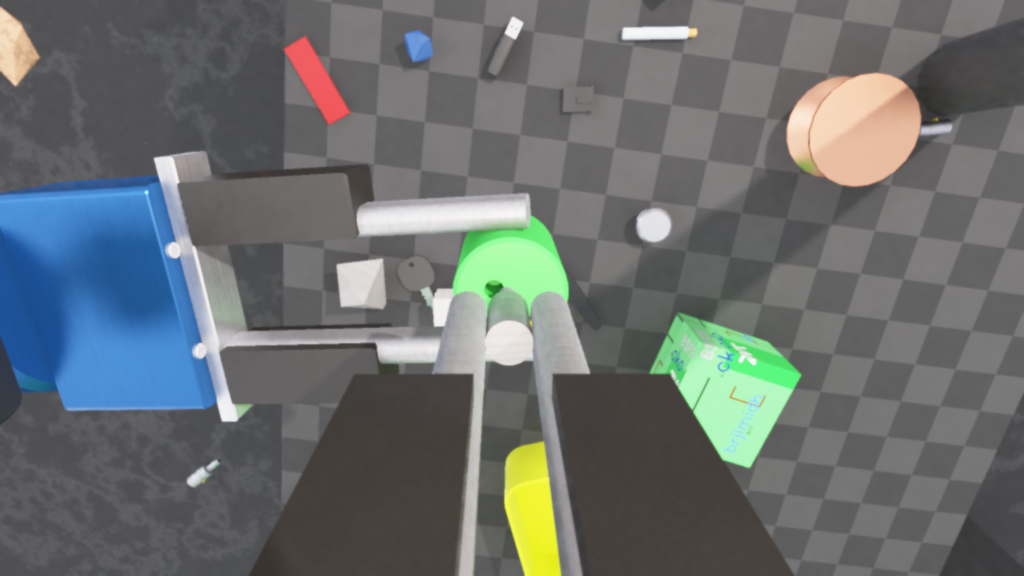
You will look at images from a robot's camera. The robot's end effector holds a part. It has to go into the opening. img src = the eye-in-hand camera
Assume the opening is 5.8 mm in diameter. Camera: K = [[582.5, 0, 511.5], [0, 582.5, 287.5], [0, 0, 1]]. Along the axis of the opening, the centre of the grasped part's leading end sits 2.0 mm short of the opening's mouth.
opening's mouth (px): [494, 289]
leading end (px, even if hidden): [507, 294]
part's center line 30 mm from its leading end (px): [508, 335]
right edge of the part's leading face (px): [515, 294]
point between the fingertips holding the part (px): [508, 319]
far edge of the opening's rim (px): [494, 298]
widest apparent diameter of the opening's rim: 20 px
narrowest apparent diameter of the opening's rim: 19 px
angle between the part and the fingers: 0°
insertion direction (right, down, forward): [-0.02, -0.31, 0.95]
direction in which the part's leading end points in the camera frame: [-0.02, -0.31, 0.95]
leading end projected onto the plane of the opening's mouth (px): [507, 292]
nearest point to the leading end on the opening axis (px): [494, 291]
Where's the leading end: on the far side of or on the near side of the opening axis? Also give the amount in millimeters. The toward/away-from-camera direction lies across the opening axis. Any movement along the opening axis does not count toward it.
far side, 1 mm
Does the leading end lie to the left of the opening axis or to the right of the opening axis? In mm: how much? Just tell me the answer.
right, 4 mm
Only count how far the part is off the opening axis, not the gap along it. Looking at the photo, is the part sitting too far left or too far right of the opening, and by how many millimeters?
Too far right, 4 mm
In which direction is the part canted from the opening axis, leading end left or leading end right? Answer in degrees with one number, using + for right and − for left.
0
